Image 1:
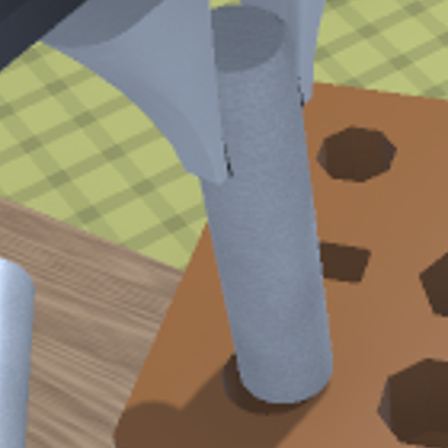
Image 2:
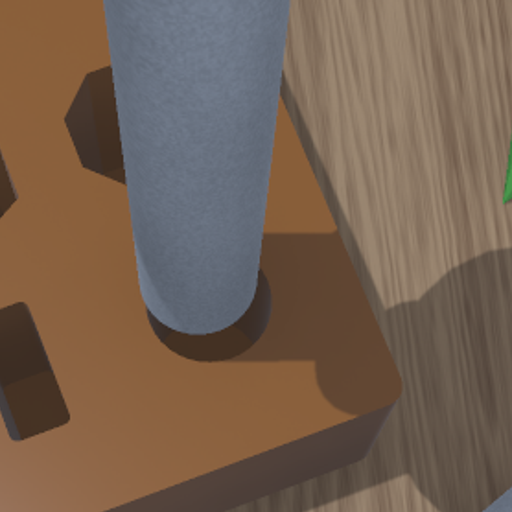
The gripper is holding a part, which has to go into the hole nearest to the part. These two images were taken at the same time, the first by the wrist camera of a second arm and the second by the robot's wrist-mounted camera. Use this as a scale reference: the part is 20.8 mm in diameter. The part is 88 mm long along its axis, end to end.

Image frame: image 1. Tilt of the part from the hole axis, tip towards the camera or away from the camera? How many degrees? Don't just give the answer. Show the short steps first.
If it were straight, the part would be seen about 40° from end-on
It's seen about 40° from end-on
Its tail end leans 40 - 40 = 0°
So: 0°
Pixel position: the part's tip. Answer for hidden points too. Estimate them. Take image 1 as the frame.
[287, 370]
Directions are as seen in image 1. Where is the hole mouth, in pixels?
[272, 375]
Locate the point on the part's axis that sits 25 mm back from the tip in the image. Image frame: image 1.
[274, 293]
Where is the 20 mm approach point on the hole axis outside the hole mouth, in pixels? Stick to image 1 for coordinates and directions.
[261, 314]
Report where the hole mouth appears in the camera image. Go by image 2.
[208, 301]
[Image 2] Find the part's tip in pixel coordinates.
[198, 283]
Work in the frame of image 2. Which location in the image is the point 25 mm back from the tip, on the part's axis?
[197, 187]
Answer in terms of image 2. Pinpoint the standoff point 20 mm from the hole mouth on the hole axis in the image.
[210, 232]
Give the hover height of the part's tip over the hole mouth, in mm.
1.3
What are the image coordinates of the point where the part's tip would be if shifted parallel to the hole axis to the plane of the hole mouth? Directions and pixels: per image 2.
[198, 287]
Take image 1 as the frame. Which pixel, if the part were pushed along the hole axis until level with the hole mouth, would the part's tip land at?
[287, 374]
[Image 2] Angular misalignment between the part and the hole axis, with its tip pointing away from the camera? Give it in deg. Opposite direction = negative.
0
